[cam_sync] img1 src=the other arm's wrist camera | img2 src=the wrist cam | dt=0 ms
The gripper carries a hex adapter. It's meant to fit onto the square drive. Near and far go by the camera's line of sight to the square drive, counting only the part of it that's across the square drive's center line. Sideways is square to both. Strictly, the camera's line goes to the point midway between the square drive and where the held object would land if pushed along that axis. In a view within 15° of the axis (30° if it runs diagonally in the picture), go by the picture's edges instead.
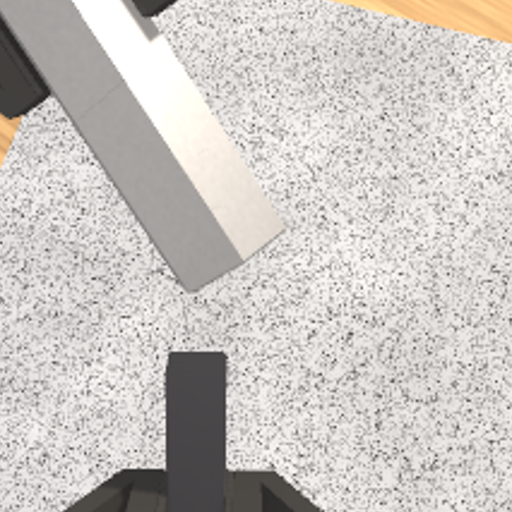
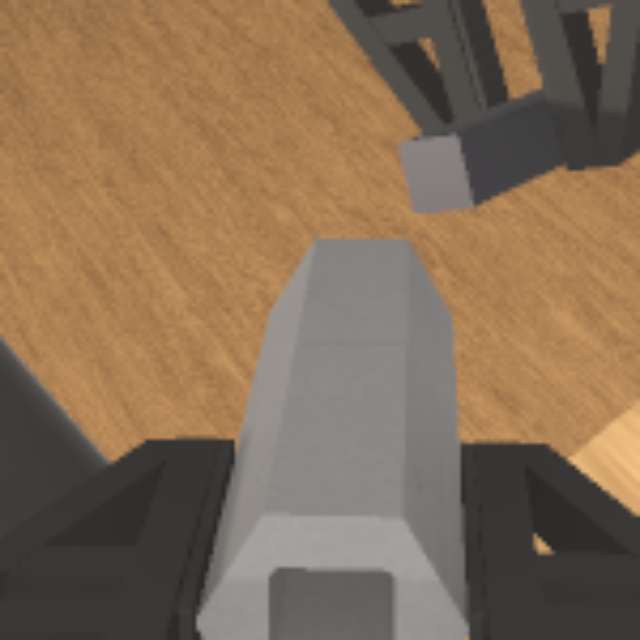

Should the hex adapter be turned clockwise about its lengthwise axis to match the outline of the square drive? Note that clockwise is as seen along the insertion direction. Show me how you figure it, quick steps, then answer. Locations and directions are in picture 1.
Across its leading end, its midline runs from (187, 288) to (284, 231)
Matched to the square drive, that would run from (183, 293) to (286, 227)
So it's rolled about 16° clockwise
Answer: no
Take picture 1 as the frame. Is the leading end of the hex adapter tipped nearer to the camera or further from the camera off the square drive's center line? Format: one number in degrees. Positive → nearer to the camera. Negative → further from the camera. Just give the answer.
11
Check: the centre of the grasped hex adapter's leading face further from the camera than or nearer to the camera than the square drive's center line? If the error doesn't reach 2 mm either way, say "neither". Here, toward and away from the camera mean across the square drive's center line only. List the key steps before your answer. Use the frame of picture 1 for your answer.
Picture 1: leading end at (234, 260), square drive at (196, 363)
Picture 2: leading end at (361, 312), square drive at (435, 175)
Let g be the gap along the axis, d the offset away from picture 1's camera, and s the offset to the right in picture 1
s ≈ 4.2 mm
In picture 1 it looks 11.6 mm out along the axis: 0.91 g + 0.41 d - 0.01 s = 11.6
In picture 2 it looks 8.0 mm across the axis (down is positive): 0.98 d - 0.2 s = 8.0
Solving: g = 8.7 mm, d = 9.0 mm
Answer: further
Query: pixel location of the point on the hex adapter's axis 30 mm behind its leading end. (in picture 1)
(85, 34)
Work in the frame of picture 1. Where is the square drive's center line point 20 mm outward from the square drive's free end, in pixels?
(195, 180)
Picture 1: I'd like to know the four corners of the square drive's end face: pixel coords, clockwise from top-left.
(169, 351), (226, 352), (225, 376), (164, 376)
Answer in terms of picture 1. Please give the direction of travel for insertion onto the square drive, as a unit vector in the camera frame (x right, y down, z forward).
[-0.01, 0.95, 0.30]
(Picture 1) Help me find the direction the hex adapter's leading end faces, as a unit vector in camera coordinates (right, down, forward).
[0.55, 0.83, 0.11]
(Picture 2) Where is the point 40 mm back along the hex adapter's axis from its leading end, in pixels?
(337, 568)
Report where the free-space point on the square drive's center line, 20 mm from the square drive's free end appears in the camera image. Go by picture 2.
(284, 239)
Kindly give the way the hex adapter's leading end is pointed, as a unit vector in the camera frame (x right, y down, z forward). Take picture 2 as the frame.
[0.02, -0.20, 0.98]
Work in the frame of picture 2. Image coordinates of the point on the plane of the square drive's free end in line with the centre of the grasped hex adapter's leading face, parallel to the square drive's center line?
(421, 281)
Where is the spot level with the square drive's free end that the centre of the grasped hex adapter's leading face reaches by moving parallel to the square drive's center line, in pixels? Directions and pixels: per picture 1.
(234, 331)
